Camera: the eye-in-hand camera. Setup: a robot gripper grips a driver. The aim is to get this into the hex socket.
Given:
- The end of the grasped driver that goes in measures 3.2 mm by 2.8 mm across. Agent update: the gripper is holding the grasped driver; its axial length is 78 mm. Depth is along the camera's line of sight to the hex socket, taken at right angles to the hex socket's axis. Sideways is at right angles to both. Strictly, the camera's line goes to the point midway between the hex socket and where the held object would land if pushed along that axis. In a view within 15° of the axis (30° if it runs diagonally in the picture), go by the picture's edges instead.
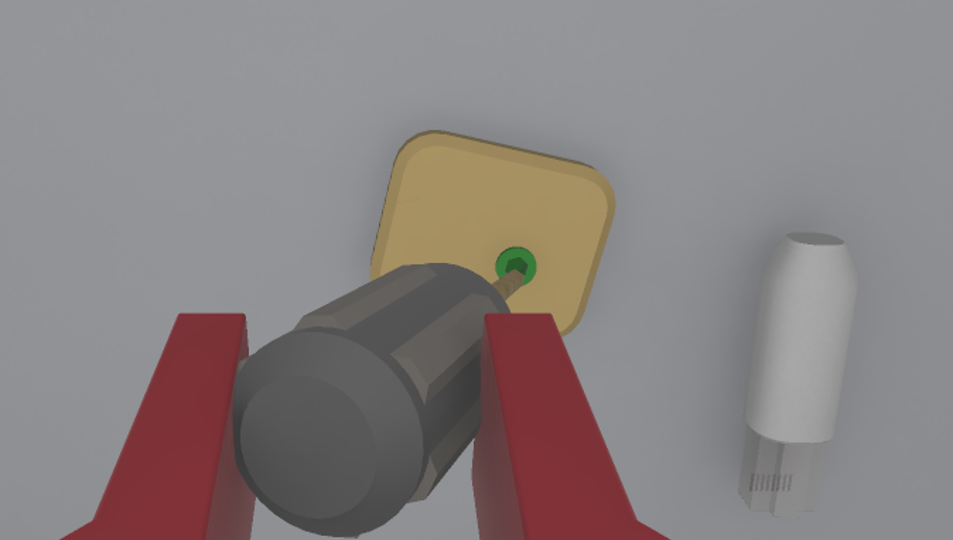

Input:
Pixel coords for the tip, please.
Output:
[515, 278]
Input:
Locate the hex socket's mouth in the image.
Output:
[516, 267]
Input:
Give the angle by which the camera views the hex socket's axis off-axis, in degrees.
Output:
18
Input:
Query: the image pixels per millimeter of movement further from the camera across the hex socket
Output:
5.6
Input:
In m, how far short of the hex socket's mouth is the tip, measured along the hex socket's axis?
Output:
0.0118 m
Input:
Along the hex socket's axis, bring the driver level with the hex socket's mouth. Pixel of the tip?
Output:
[506, 258]
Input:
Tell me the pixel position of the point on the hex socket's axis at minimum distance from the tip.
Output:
[526, 288]
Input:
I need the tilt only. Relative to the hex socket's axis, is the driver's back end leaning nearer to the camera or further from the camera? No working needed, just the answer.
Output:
Nearer
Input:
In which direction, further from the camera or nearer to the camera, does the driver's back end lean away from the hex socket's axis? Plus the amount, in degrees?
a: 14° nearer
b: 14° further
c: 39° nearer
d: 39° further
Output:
a
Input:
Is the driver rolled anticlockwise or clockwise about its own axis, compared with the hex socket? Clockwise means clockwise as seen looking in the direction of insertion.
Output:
Anticlockwise
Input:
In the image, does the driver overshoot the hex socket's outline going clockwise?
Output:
No.
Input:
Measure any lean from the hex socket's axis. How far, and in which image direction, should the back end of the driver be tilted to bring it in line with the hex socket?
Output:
16° to the right
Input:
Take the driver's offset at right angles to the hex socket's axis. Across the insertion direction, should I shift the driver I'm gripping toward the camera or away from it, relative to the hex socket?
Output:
I should shift it away from the camera.
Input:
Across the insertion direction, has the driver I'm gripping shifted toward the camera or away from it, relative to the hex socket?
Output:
It has shifted toward the camera.
